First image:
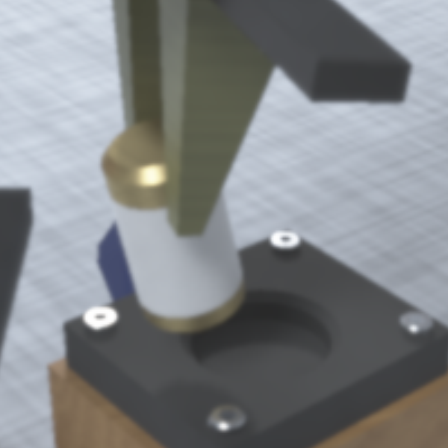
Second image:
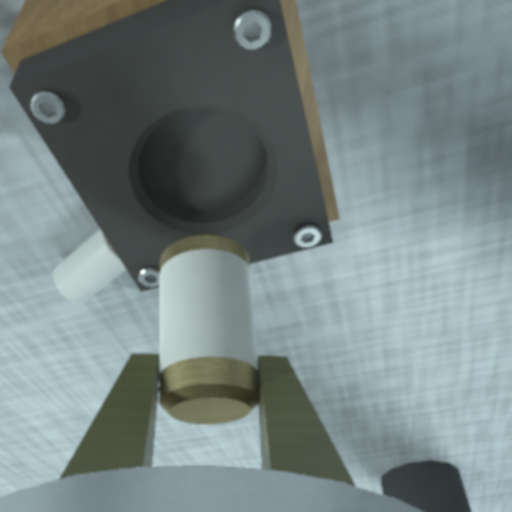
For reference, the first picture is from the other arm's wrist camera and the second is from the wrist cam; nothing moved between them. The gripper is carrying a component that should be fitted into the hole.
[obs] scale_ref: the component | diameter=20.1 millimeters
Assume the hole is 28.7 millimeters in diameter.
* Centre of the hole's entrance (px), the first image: [261, 333]
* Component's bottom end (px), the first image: [195, 305]
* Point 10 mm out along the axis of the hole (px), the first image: [261, 291]
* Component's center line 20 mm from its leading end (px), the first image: [174, 222]
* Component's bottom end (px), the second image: [204, 255]
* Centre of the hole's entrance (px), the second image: [203, 177]
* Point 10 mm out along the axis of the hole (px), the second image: [203, 206]
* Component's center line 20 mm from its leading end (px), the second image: [207, 333]
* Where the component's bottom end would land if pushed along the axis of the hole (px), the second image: [204, 226]
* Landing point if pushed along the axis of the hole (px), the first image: [196, 347]

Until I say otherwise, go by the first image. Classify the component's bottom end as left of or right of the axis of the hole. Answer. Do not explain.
Left

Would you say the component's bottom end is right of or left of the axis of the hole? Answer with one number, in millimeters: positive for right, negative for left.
-12.9

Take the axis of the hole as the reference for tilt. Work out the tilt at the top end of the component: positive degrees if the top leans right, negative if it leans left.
-11°

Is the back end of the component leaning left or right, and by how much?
Left, 11°

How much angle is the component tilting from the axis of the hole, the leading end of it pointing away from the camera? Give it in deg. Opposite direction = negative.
5

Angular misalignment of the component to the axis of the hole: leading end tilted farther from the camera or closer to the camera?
Farther

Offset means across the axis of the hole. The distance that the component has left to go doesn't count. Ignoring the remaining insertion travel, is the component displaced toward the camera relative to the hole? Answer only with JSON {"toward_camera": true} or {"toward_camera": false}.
{"toward_camera": true}

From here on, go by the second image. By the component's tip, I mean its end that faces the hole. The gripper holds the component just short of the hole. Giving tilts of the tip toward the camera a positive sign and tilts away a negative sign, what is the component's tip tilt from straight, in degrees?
+12°

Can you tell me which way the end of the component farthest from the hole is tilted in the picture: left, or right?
Right

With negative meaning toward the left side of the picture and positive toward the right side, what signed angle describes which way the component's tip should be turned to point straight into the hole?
+2°
